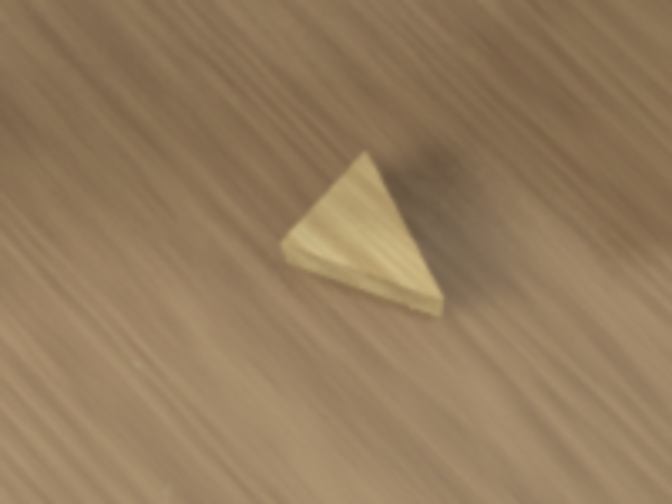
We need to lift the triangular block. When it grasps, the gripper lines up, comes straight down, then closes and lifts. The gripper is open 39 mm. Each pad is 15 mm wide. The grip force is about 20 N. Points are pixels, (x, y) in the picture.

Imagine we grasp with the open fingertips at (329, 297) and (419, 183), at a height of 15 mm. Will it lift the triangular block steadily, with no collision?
Yes
